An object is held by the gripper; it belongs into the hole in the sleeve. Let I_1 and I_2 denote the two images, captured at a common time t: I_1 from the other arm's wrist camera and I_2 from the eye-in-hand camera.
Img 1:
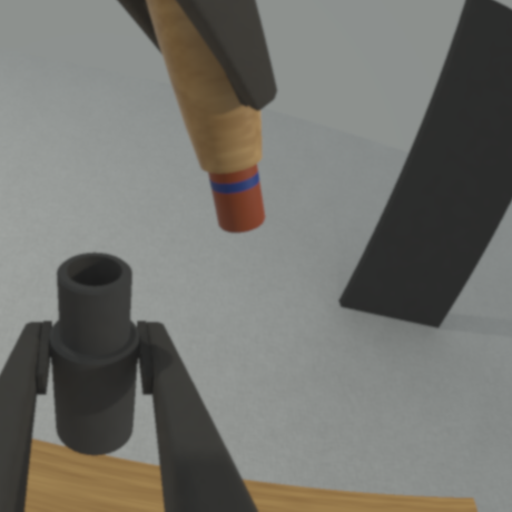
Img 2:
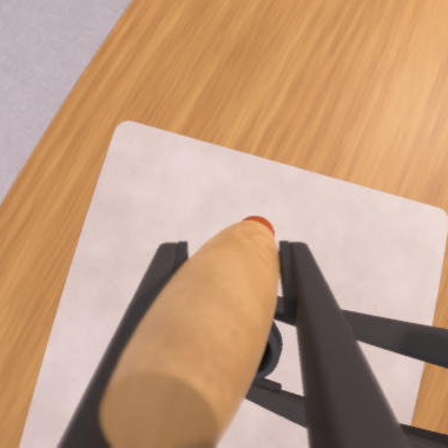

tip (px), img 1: (242, 221)
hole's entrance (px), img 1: (94, 270)
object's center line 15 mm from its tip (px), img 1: (225, 131)
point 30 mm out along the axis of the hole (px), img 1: (94, 59)
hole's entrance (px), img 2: (252, 354)
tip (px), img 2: (255, 234)
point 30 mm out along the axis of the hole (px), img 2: (259, 390)
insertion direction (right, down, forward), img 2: [0.02, 0.16, 0.99]
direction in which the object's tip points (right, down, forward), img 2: [0.16, -0.07, 0.99]
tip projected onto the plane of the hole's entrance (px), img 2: (254, 234)
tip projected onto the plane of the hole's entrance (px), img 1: (238, 243)

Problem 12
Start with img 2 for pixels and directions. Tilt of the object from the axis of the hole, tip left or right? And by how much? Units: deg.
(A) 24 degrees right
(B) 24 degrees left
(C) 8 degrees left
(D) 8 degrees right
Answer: D

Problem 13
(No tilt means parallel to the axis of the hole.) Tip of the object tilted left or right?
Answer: Right

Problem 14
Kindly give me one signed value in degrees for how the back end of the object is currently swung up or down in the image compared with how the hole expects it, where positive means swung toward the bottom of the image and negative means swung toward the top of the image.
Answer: +13°

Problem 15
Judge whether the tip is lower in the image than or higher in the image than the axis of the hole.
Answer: higher

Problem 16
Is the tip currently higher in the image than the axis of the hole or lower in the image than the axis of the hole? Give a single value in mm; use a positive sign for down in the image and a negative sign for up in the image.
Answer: -24
